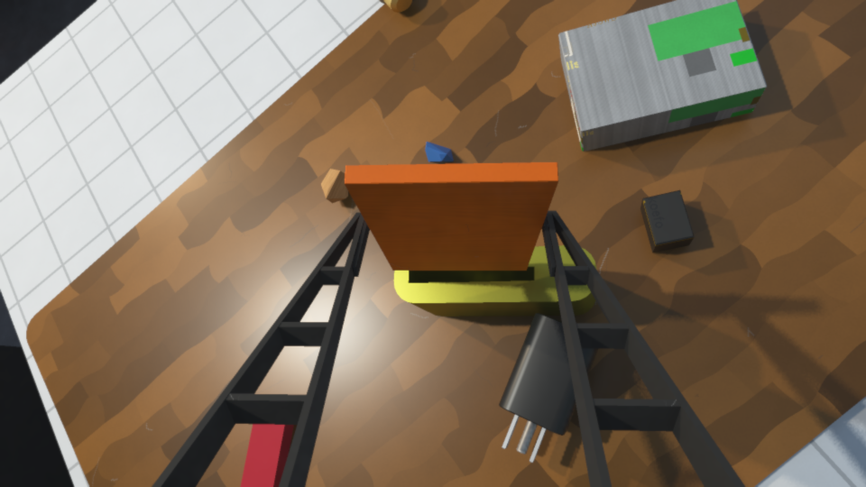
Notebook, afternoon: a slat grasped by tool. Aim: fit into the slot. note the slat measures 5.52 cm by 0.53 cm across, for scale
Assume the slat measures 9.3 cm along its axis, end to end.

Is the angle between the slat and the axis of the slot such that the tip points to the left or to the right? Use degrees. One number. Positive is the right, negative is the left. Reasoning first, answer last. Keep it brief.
Tip at (459, 264)
50 mm back along its center line: (455, 226)
If it were straight, that would be at (425, 232)
The difference has a component of 29.0 px to the right
At about 2.91 px/mm, that's 29.0 / 2.91 = 10.0 mm
Its tail end leans asin(10.0 / 50) = 12° that way, so its tip points to the left
So: -12
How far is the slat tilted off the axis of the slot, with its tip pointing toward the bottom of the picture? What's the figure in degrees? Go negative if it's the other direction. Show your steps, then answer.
Tip at (459, 264)
50 mm back along its center line: (455, 226)
If it were straight, that would be at (425, 232)
The difference has a component of 4.9 px toward the top of the picture
At about 2.88 px/mm, that's 4.9 / 2.88 = 1.7 mm
Its tail end leans asin(1.7 / 50) = 2° that way, so its tip points toward the bottom of the picture
So: 2
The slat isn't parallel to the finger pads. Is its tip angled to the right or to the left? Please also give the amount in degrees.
0 deg
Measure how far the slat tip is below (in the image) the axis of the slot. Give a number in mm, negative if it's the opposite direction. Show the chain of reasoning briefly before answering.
Tip at (459, 264), slot at (469, 275)
Gap along the axis ≈ 13.0 mm
Pushed straight in, it lands at (465, 270)
Its miss has a component of 4.6 px toward the top of the picture
Scale that way ≈ 2.24 px/mm
Offset = 4.6 / 2.24 = 2.1 mm
So: -2.1
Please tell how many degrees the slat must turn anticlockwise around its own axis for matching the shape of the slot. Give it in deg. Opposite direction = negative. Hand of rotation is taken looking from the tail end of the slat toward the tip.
-1
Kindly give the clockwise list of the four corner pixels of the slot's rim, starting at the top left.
(408, 270), (534, 266), (534, 280), (408, 283)
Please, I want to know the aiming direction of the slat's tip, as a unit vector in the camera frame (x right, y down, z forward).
[0.07, 0.29, 0.95]
